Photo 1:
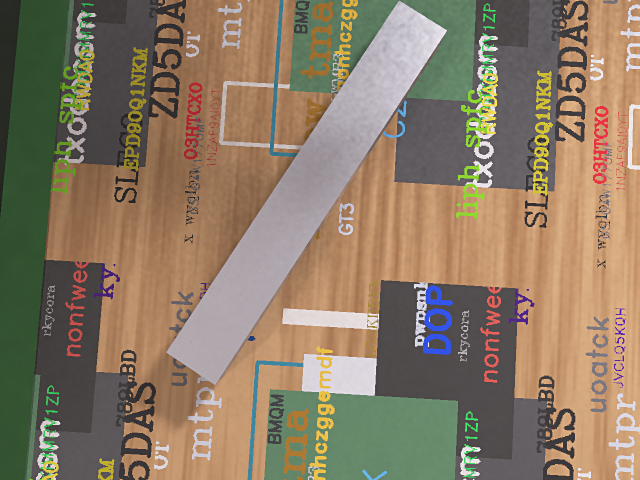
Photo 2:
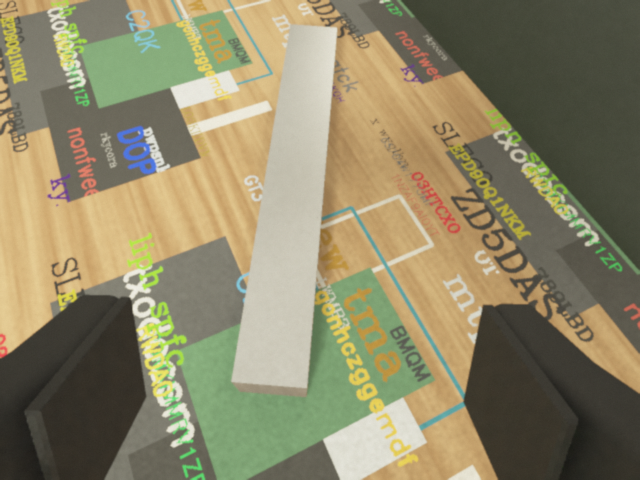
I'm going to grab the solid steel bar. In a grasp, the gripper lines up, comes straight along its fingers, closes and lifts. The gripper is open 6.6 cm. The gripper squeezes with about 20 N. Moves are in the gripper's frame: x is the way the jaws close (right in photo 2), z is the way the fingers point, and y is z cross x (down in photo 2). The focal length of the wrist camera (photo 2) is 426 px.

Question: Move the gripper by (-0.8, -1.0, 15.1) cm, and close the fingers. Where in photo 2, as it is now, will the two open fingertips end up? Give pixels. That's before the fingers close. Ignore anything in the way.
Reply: (233, 153) and (361, 157)

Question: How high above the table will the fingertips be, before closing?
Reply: 4.3 cm

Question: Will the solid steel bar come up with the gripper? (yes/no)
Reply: no
